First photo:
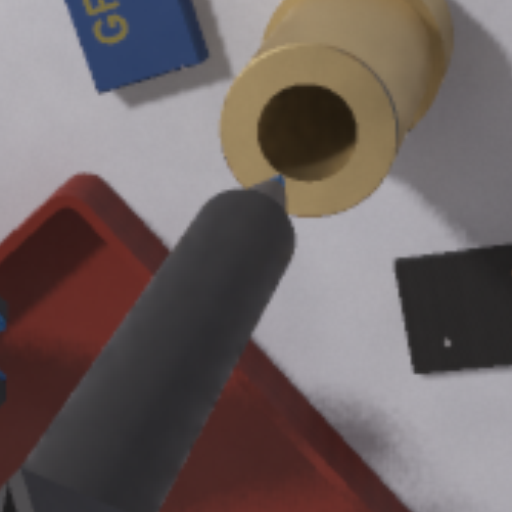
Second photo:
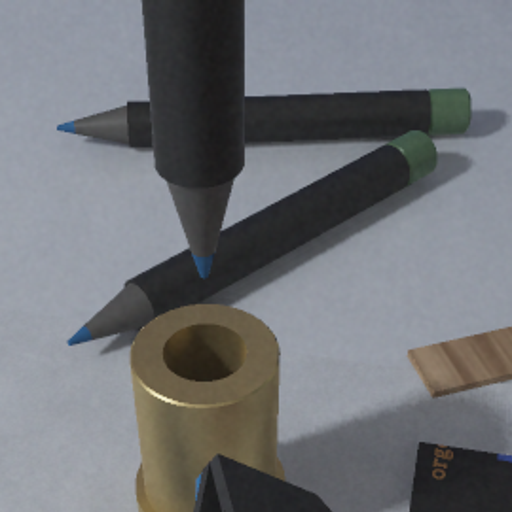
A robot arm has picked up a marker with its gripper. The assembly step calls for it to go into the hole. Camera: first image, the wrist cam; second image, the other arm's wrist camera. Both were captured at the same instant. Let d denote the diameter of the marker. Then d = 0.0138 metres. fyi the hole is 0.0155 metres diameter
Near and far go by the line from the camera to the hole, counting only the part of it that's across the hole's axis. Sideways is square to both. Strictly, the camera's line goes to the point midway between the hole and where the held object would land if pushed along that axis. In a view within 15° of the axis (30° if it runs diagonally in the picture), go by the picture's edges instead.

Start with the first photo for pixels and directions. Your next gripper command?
Shift the marker 1 mm to the near side. Then slide it straight in.
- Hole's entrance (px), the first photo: (306, 133)
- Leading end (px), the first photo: (279, 179)
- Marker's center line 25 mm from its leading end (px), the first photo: (238, 246)
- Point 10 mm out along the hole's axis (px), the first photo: (293, 155)
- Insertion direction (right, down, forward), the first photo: [0.35, -0.51, 0.79]
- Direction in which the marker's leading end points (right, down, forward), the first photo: [0.35, -0.51, 0.79]
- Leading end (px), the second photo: (204, 275)
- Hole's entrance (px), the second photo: (204, 351)
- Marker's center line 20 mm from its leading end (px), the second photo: (200, 174)
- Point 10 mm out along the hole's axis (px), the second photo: (202, 310)
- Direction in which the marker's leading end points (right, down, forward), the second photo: [0.02, 0.66, 0.75]
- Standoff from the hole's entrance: 18 mm
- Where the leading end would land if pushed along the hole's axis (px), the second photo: (207, 353)
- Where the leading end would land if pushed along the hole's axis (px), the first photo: (304, 137)
